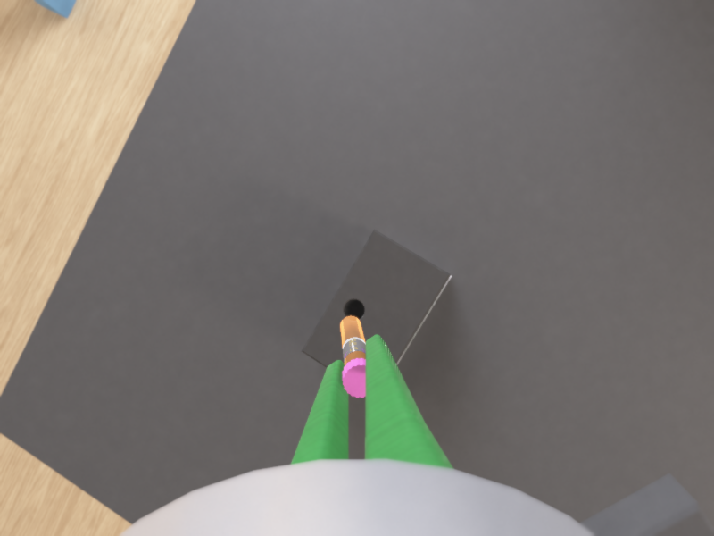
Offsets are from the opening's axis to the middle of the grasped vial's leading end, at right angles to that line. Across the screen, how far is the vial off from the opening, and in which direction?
3.9 mm to the right
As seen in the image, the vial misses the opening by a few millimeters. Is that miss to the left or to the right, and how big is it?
To the right, 3.9 mm
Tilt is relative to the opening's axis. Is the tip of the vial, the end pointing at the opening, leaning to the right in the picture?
No
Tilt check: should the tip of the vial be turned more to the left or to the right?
right
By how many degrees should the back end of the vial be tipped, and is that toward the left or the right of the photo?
13°, toward the left.
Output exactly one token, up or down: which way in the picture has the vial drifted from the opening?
down
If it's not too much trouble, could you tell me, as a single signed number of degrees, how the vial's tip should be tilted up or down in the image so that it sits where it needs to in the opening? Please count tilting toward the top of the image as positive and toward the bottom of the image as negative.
-15°
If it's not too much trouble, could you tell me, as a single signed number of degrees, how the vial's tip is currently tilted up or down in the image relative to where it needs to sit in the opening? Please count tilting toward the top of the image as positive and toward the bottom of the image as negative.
+15°
